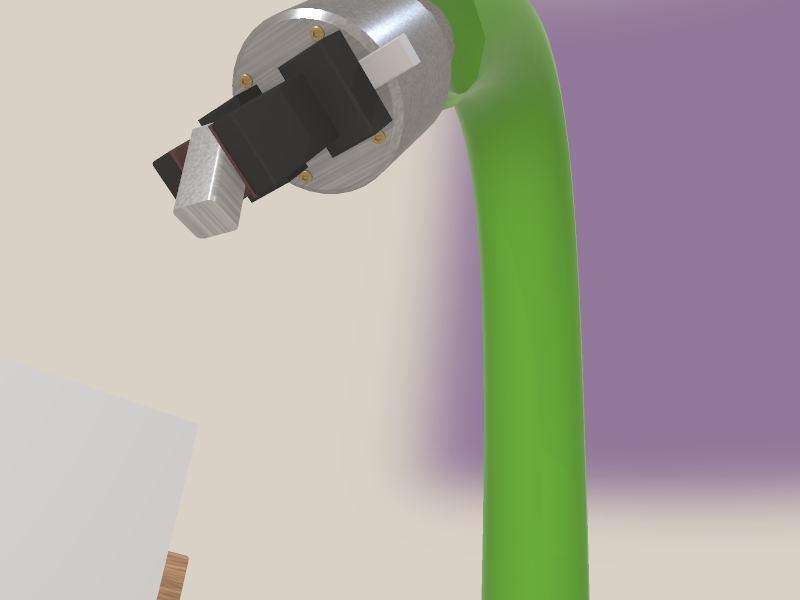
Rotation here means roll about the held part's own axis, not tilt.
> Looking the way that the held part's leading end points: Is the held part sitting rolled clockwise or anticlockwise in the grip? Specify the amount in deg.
Anticlockwise, 14°
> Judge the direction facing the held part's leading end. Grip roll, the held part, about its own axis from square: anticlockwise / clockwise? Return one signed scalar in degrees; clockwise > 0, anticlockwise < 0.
+14
